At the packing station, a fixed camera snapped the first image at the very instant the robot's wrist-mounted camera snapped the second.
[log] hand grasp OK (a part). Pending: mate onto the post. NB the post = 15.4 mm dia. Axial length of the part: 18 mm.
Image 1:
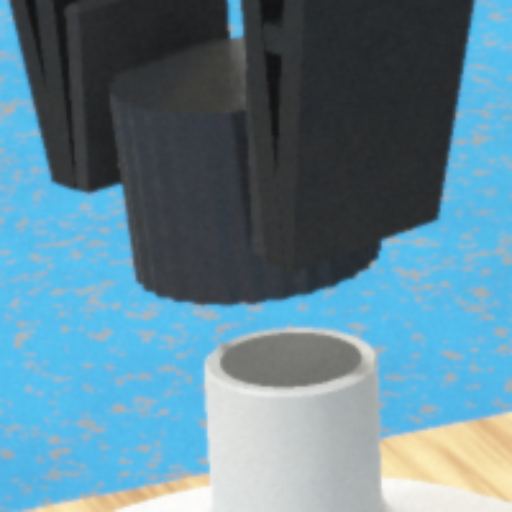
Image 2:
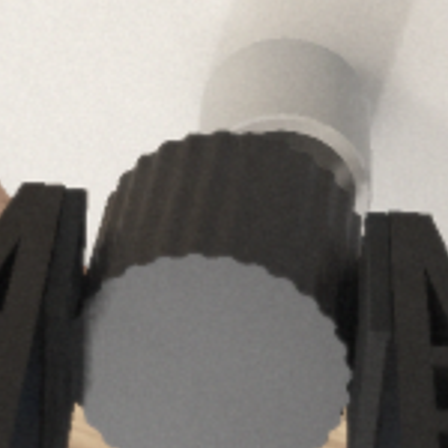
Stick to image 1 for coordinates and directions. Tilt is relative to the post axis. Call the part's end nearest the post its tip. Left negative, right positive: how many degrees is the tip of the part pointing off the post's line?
4°
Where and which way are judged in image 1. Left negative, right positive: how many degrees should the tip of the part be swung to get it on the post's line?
-4°
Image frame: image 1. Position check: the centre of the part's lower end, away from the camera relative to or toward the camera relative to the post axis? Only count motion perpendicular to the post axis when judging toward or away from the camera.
away
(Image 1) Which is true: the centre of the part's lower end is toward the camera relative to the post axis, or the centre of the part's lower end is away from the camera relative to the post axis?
away
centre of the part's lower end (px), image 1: (258, 260)
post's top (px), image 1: (291, 359)
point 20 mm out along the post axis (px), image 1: (282, 152)
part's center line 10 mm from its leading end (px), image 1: (245, 156)
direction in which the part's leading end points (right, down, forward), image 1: [0.05, 0.93, 0.37]
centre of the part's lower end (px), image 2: (233, 244)
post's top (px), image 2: (281, 195)
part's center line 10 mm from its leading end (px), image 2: (219, 315)
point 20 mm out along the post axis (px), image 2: (276, 325)
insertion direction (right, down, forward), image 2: [0.01, -0.55, 0.83]
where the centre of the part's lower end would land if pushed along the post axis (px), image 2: (237, 191)
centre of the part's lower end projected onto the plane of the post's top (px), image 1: (262, 348)
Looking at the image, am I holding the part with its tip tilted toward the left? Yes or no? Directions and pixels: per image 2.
No
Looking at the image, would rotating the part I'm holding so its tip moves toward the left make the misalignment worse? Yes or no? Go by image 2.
No
